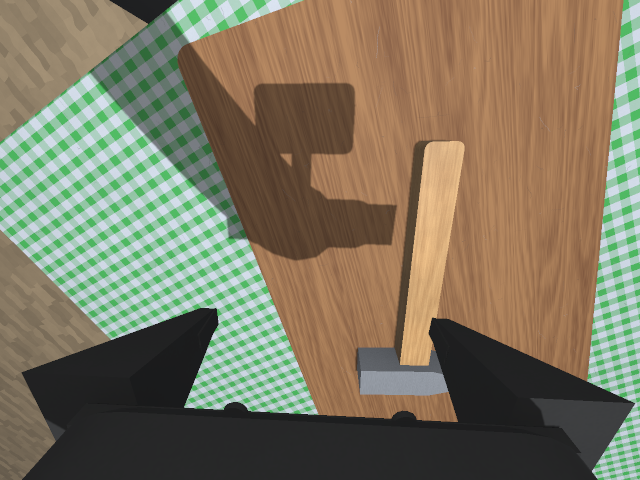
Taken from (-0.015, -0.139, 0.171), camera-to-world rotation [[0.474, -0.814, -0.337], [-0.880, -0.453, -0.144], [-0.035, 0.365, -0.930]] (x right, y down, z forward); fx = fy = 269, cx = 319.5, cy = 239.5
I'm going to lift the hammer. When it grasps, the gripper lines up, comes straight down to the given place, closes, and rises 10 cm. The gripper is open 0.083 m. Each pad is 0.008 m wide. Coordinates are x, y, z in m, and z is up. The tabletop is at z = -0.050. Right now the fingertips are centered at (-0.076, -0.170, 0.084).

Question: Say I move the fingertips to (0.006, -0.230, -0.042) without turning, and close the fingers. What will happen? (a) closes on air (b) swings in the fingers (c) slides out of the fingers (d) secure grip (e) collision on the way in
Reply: b

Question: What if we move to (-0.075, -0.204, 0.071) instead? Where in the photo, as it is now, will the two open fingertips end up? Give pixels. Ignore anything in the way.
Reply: (300, 327) and (484, 335)

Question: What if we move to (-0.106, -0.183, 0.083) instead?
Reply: (223, 375) and (412, 385)

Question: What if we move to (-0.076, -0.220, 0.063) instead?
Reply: (329, 330) and (499, 338)

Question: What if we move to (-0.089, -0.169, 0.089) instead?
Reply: (200, 346) and (411, 356)
